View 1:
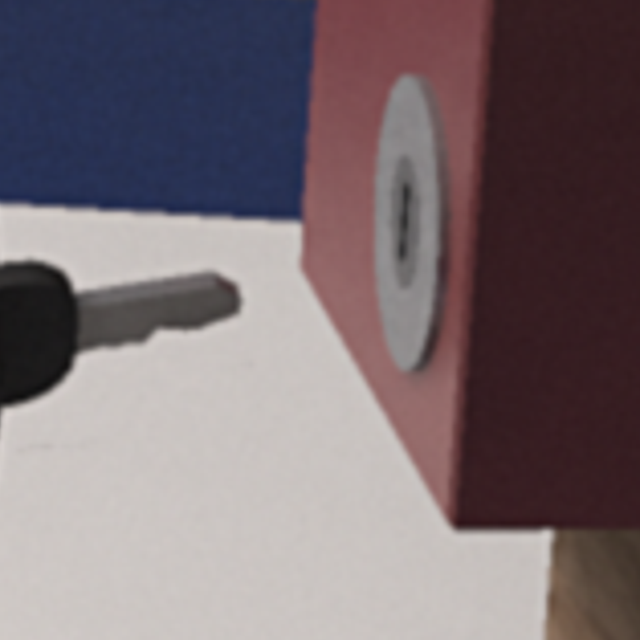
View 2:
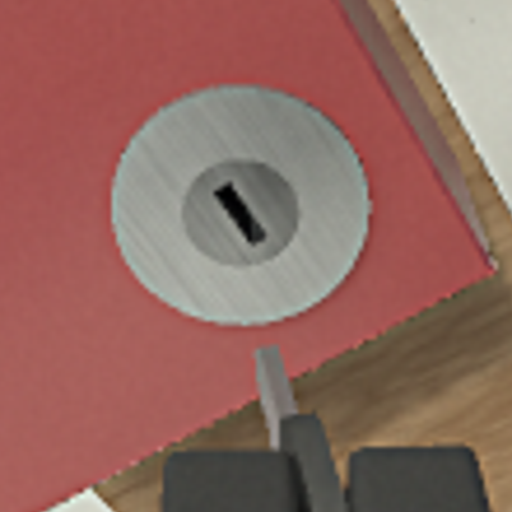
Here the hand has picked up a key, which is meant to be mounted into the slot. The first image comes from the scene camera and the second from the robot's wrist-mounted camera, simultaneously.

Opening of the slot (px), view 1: (405, 221)
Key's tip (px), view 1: (238, 299)
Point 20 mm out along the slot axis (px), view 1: (221, 220)
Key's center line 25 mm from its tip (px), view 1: (11, 335)
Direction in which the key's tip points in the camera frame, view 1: [0.96, -0.11, 0.26]
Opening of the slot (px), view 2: (240, 214)
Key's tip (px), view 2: (264, 359)
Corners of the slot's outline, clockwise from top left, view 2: (212, 192), (229, 181), (268, 236), (251, 246)
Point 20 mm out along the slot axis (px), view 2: (241, 299)
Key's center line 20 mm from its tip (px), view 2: (296, 475)
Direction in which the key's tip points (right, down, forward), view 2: [-0.18, -0.67, 0.72]
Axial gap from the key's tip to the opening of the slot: 16.9 mm
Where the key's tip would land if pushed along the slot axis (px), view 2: (261, 286)
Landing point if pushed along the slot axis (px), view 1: (392, 299)
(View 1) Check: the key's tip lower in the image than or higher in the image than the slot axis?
Lower
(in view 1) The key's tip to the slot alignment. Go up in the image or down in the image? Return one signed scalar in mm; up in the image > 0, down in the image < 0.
8.3
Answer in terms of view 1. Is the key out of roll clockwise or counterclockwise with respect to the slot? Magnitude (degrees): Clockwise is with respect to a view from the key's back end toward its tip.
Clockwise, 32 degrees
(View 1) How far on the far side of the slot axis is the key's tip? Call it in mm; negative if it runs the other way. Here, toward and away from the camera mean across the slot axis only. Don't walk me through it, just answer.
6.1
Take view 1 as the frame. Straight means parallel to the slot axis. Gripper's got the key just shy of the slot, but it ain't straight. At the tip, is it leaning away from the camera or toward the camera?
Away
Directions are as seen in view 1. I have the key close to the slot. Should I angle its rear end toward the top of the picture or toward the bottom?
Top
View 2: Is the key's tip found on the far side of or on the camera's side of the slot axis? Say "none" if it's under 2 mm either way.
Far side
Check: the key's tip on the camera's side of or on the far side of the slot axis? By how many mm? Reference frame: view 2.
Far side, 10.0 mm
